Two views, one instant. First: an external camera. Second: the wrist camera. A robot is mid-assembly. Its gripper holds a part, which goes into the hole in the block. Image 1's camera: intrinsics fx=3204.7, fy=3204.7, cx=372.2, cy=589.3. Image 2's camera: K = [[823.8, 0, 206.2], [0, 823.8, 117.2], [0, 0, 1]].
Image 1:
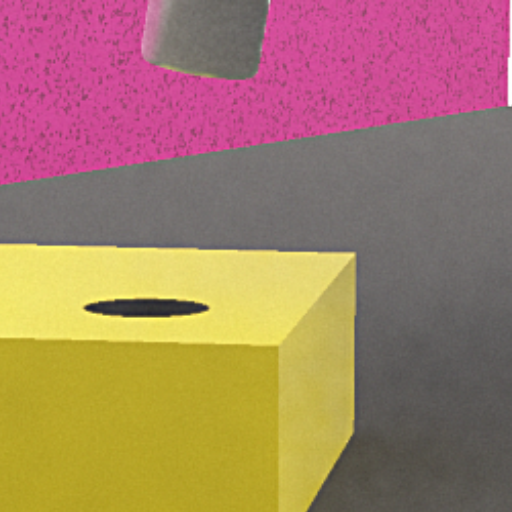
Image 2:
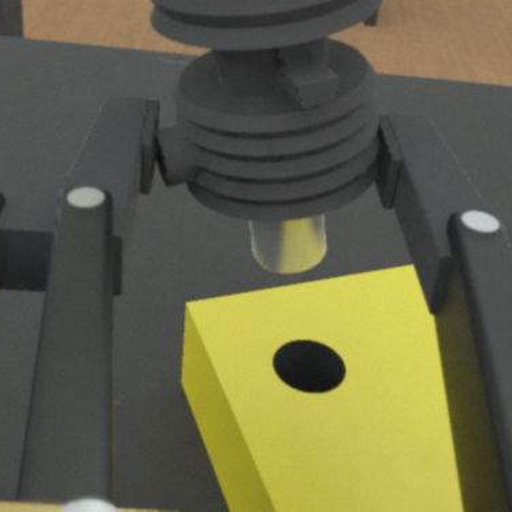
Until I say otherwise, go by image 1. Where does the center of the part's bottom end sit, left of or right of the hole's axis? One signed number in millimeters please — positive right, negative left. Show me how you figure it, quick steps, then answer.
Tip at (198, 66), hole at (146, 307)
Gap along the axis ≈ 27.5 mm
Pushed straight in, it lands at (199, 312)
Its miss has a component of 52.7 px right
Scale that way ≈ 8.83 px/mm
Offset = 52.7 / 8.83 = 6.0 mm
Final answer: 6.0
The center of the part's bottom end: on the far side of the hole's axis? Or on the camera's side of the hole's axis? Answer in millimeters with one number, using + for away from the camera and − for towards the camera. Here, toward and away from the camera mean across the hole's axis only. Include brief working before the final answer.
Image 1: tip at (198, 66), hole at (146, 307)
Image 2: tip at (289, 251), hole at (309, 365)
Let g be the gap along the axis, d the offset away from image 1's camera, and s the offset to the right in image 1
s ≈ 6.0 mm
In image 1 it looks 26.7 mm out along the axis: 0.99 g + 0.15 d = 26.7
In image 2 it looks 18.8 mm out along the axis: 0.72 g - 0.53 d - 0.44 s = 18.8
Solving: g = 27.4 mm, d = -3.2 mm
Final answer: -3.2
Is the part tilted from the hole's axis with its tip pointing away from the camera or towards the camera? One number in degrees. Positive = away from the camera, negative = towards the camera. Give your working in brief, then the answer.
If it were straight, the part would be seen about 86° from end-on
It's seen about 80° from end-on
Its top leans 86 - 80 = 6° towards the camera, so its tip points away from the camera
Final answer: 6
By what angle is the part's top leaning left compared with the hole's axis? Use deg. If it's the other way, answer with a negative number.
-9
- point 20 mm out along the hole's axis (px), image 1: (145, 131)
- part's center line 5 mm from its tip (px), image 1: (206, 21)
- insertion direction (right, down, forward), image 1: [-0.01, 0.97, 0.24]
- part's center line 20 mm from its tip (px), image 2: (280, 156)
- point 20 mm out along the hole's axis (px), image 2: (321, 285)
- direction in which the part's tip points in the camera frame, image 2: [0.13, 0.88, 0.46]
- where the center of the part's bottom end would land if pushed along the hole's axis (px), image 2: (275, 363)
